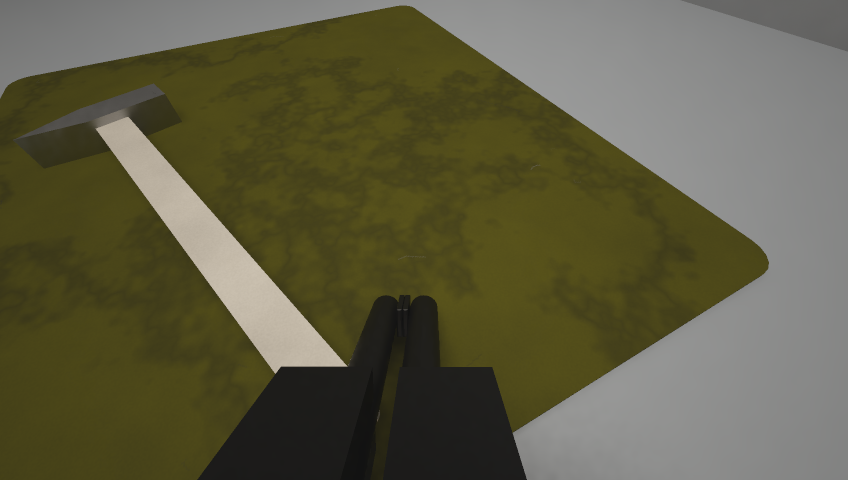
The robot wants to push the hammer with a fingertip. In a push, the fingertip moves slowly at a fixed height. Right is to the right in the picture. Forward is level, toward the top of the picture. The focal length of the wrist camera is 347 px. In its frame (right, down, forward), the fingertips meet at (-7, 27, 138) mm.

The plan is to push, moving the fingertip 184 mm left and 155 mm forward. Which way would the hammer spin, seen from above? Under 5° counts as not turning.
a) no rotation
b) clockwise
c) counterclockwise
c
